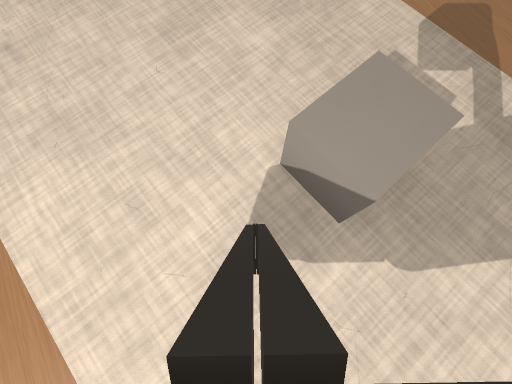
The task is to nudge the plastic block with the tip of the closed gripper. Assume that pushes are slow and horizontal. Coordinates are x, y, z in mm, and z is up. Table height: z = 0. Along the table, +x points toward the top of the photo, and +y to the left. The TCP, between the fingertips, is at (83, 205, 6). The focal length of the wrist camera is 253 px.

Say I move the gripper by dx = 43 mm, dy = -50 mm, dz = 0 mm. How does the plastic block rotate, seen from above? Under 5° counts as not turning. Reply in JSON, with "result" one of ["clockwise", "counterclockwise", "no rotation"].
{"result": "no rotation"}

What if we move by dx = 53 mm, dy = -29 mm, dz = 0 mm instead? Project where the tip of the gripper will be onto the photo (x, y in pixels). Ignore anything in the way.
(296, 158)

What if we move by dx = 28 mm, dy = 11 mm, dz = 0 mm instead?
(238, 194)
